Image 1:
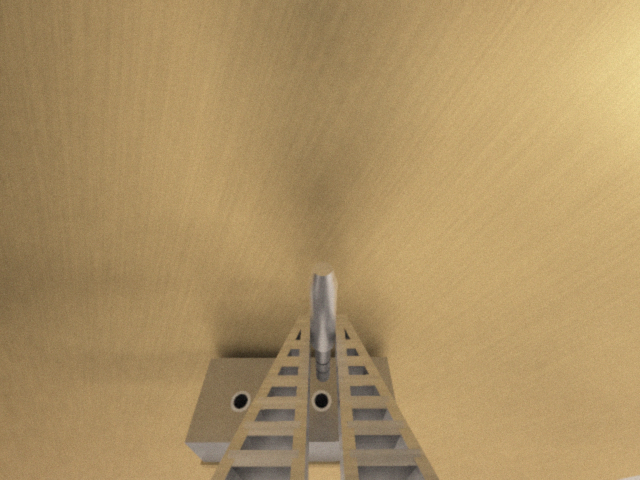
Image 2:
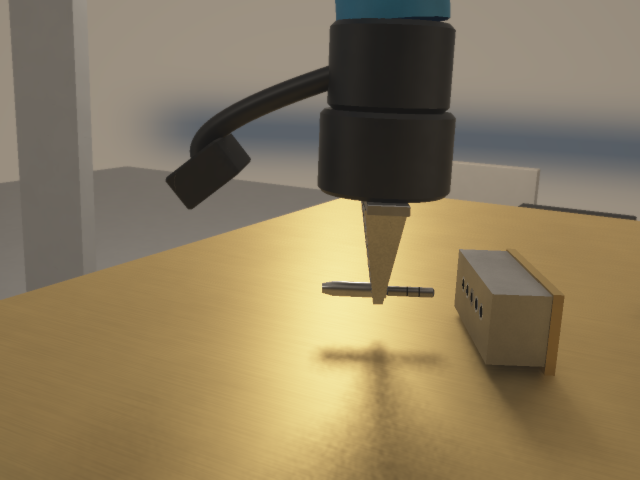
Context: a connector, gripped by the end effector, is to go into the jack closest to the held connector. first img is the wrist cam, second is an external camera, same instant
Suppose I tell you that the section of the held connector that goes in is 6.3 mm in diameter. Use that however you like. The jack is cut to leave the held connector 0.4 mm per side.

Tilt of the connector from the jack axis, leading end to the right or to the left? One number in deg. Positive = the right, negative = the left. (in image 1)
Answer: 0

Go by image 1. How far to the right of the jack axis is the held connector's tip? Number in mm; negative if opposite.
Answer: +0.9

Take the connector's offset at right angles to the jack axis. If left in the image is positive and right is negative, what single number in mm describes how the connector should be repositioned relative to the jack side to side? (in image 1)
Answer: +0.9 mm

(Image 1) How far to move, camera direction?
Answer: 2.7 mm toward the camera.

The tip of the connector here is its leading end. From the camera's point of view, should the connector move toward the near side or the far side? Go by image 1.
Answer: Toward the near side.
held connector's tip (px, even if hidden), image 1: x=322, y=376
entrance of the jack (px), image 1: x=321, y=400
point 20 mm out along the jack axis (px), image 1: x=321, y=382
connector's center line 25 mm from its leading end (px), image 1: x=322, y=347
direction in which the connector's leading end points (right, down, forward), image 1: [0.01, 0.77, 0.63]
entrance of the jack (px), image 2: x=467, y=290
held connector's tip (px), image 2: x=433, y=292
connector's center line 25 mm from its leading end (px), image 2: x=394, y=291
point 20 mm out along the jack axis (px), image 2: x=435, y=289
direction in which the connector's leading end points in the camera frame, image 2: [1.00, 0.04, -0.01]
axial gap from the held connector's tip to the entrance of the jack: 20.8 mm
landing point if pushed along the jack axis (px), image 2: x=466, y=294
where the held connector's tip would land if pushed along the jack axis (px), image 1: x=323, y=395

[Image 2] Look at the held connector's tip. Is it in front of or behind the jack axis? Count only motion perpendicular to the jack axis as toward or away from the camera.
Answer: behind

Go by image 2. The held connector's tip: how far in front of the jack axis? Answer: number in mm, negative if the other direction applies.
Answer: -1.6
